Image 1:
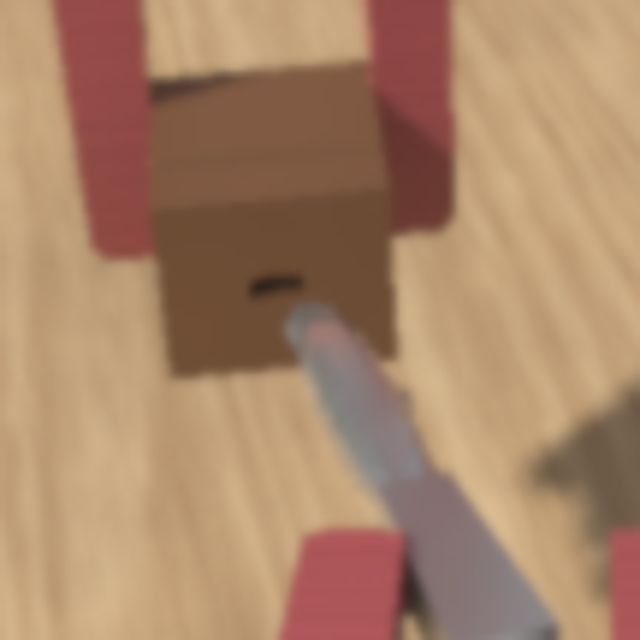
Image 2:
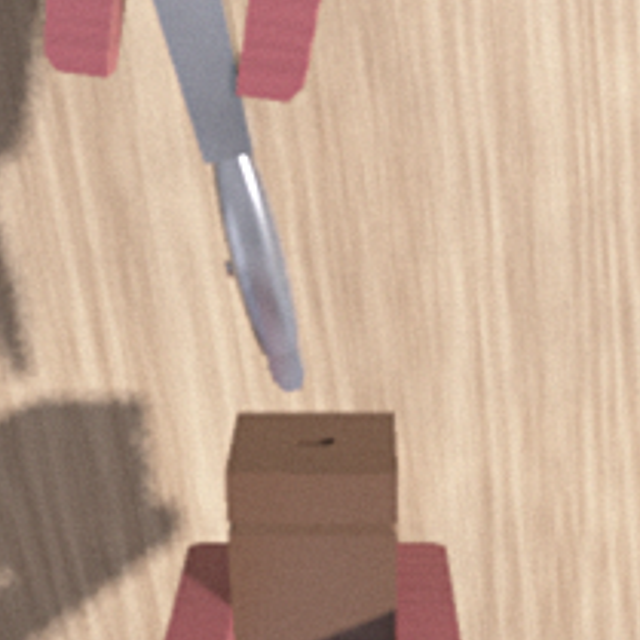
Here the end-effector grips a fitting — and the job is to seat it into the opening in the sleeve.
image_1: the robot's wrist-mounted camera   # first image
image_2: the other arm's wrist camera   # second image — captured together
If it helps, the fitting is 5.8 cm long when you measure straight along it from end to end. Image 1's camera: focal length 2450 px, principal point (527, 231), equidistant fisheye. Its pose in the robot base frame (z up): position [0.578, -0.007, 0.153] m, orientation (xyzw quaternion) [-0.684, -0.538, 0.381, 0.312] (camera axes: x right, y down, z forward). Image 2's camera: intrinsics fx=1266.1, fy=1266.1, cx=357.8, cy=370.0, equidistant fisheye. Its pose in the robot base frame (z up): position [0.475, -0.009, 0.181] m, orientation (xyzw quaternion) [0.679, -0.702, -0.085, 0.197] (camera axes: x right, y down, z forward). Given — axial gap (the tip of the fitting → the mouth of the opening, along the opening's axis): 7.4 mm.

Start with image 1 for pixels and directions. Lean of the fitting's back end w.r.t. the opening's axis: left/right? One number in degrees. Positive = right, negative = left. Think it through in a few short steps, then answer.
Tip at (306, 308)
30 mm back along its center line: (426, 528)
If it were straight, that would be at (330, 546)
The difference has a component of 97.0 px right
At about 15.08 px/mm, that's 97.0 / 15.08 = 6.4 mm
Its back end leans asin(6.4 / 30) = 12° that way, so its tip points left
Answer: +12

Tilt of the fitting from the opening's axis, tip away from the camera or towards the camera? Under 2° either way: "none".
none

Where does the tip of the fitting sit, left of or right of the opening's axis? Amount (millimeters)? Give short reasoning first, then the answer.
Tip at (306, 308), opening at (277, 286)
Gap along the axis ≈ 7.4 mm
Pushed straight in, it lands at (301, 258)
Its miss has a component of 26.3 px right
Scale that way ≈ 12.62 px/mm
Offset = 26.3 / 12.62 = 2.1 mm
Answer: 2.1 mm right

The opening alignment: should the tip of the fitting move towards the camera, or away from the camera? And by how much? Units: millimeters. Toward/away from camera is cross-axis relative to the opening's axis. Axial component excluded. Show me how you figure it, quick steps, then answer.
Image 1: tip at (306, 308), opening at (277, 286)
Image 2: tip at (292, 390), opening at (313, 441)
Let g be the gap along the axis, d the offset away from image 1's camera, and s the offset to the right in image 1
s ≈ 2.1 mm
In image 1 it looks 1.8 mm out along the axis: 0.52 g + 0.85 d - 0.01 s = 1.8
In image 2 it looks 5.6 mm out along the axis: 0.9 g + 0.44 d + 0.02 s = 5.6
Solving: g = 7.3 mm, d = -2.3 mm
Answer: 2.3 mm away

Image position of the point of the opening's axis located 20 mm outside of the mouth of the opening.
(289, 429)

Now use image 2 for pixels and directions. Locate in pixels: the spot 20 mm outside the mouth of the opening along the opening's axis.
(310, 273)

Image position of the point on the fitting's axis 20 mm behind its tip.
(248, 218)

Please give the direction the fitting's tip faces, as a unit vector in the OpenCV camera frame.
[0.21, 0.90, 0.39]

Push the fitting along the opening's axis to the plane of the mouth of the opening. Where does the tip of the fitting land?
(294, 450)

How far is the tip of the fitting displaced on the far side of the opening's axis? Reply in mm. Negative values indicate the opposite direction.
-2.3

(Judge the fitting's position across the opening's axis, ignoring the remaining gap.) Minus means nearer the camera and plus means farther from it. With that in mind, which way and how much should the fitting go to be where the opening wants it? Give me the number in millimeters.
+2.3 mm
